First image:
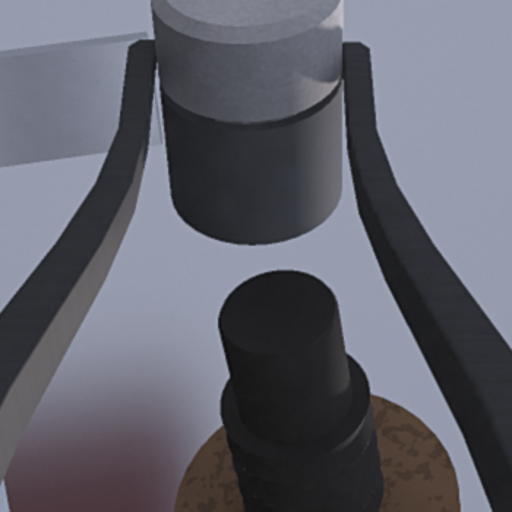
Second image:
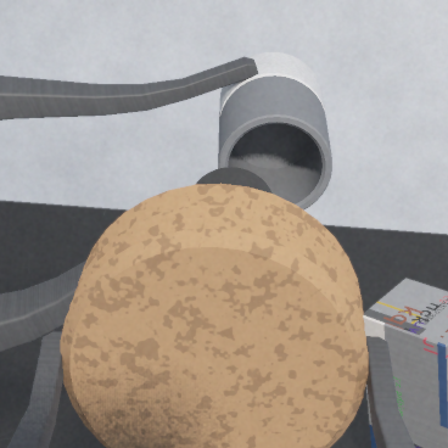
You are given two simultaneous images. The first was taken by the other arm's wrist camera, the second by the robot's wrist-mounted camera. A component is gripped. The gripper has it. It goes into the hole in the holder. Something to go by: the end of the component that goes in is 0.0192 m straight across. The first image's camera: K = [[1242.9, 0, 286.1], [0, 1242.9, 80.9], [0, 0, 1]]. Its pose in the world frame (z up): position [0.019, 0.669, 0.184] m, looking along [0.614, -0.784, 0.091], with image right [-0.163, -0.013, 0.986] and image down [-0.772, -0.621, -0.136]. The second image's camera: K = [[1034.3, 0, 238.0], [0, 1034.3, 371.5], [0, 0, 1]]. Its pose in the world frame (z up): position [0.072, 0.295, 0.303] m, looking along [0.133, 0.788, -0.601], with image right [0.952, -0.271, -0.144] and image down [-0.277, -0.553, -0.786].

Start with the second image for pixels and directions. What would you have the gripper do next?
Swing the component's back end 2.2° to the right and 6.1° further from the camera, pivoting on its tip. Shift the component 10.0 mm to the right. Then slide it straight in.
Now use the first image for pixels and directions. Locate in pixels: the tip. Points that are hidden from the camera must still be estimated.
[277, 310]
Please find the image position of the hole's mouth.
[256, 188]
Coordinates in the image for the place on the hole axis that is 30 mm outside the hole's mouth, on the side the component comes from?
[263, 323]
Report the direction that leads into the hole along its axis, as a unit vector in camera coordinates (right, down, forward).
[-0.03, -0.81, -0.58]
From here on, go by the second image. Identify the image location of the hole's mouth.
[275, 168]
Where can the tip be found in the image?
[231, 206]
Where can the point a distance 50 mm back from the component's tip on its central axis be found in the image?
[218, 323]
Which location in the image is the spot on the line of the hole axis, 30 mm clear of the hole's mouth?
[279, 237]
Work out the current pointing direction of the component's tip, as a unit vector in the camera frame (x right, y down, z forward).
[0.04, -0.55, 0.84]
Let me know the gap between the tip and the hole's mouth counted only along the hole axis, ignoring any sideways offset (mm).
16.9 mm
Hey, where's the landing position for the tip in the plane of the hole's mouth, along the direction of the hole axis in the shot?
[232, 169]
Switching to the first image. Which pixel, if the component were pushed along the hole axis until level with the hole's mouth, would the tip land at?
[273, 230]
